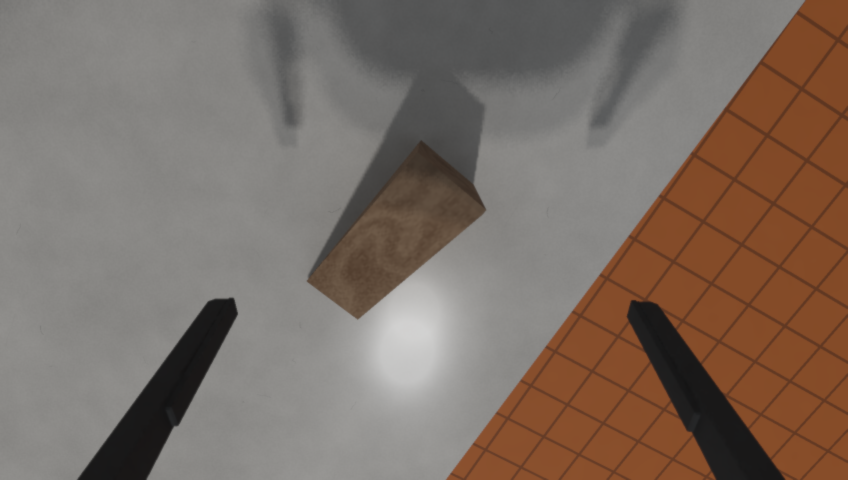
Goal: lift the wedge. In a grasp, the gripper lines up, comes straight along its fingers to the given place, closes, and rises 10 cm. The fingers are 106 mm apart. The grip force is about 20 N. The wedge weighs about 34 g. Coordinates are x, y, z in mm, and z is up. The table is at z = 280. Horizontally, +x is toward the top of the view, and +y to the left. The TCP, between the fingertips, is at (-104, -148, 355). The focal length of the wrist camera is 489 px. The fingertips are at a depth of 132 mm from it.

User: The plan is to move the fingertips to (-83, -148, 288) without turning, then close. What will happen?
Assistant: It's held firmly, and lifts cleanly.

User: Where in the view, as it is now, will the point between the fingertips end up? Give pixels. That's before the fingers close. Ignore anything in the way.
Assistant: (432, 187)

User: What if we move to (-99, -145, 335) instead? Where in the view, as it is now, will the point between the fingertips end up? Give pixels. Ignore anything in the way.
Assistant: (421, 267)
